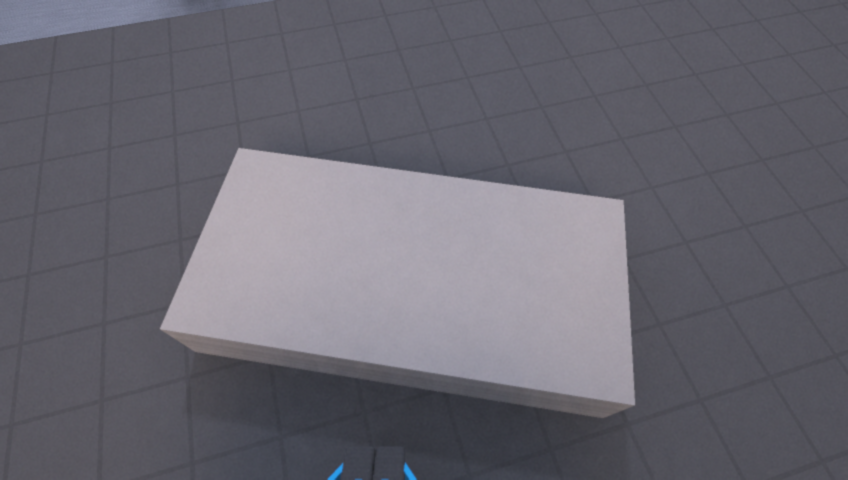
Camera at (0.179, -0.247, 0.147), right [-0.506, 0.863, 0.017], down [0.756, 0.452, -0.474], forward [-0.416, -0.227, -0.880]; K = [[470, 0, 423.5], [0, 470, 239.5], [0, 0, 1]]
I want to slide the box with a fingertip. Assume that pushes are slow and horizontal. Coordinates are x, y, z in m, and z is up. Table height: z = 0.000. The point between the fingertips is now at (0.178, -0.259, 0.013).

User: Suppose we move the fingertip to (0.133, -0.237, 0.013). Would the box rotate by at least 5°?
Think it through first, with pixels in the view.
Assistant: The push goes from (376, 460) to (527, 356).
In the view, it goes mostly right.
The center of mass is at (410, 275).
The push's line passes below the center of mass.
Pushing right, below the center of mass, turns it counterclockwise.
Answer: Yes.

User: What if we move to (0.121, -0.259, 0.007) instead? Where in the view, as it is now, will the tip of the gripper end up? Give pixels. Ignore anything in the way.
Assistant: (474, 293)

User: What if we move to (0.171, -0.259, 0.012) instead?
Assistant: (390, 435)
